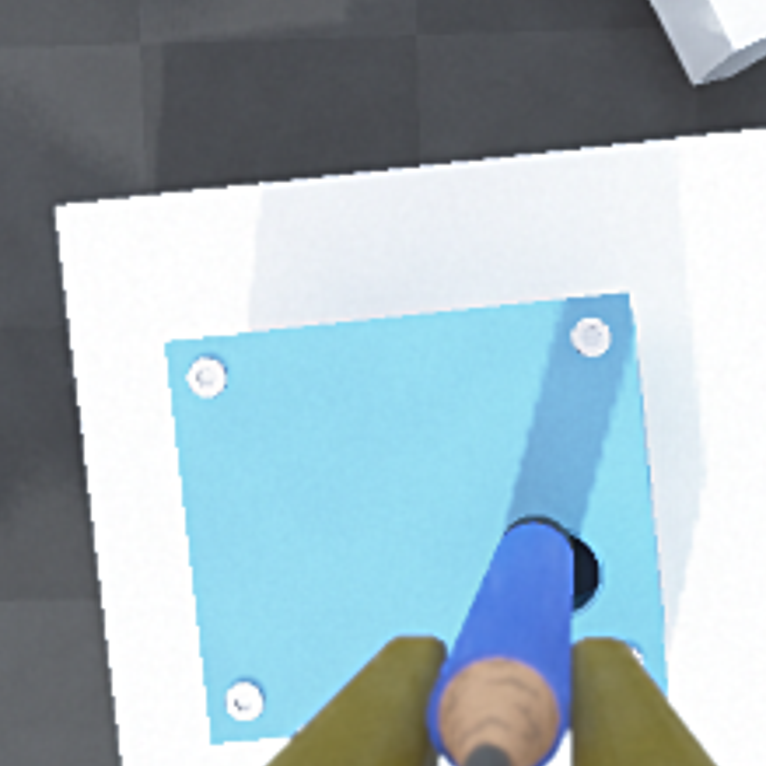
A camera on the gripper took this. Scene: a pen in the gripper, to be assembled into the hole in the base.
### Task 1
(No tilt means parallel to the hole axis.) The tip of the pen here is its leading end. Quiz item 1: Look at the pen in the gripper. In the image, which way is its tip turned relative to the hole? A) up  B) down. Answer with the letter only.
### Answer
A
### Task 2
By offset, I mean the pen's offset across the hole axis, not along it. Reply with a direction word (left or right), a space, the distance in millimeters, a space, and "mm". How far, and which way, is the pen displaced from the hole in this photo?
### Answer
left 2.9 mm
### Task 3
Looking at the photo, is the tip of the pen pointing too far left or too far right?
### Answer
It's pointing too far left.
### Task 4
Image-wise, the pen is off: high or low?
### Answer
High
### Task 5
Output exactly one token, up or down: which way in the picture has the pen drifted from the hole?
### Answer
up
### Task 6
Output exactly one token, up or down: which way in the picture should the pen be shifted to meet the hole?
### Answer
down
